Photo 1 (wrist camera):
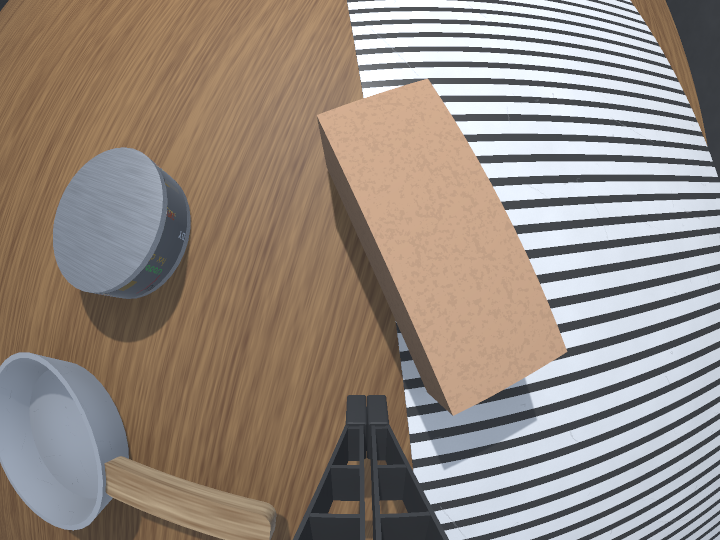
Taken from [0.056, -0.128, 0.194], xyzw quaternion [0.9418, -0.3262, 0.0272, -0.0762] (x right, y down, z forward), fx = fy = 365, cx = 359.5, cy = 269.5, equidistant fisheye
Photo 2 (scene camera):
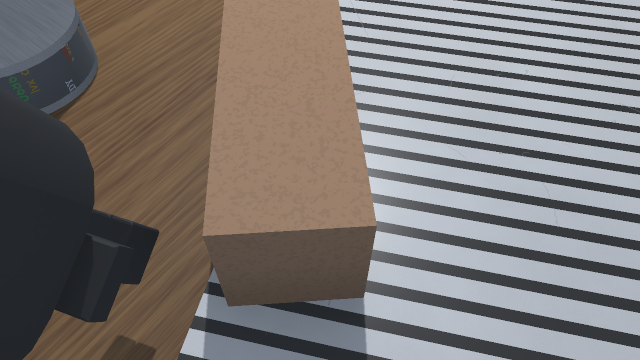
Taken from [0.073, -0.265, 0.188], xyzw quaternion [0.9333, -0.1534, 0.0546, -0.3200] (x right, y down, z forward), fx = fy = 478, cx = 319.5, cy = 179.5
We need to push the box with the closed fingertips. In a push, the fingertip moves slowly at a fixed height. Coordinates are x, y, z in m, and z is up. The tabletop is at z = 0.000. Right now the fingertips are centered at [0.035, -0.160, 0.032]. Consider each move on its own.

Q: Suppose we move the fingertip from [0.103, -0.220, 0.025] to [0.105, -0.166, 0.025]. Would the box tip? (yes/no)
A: no

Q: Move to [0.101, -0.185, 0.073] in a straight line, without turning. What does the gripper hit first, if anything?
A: The box

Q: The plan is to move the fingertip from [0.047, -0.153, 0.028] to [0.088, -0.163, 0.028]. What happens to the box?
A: It slides, and turns counterclockwise by about 20° (seen from above).

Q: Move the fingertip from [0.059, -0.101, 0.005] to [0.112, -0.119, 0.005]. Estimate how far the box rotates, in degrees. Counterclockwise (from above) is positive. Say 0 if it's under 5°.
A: 0

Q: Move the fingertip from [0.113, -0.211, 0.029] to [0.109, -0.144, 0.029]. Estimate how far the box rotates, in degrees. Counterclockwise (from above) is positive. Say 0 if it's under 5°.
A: 0

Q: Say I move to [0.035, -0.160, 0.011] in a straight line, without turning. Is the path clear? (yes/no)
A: yes
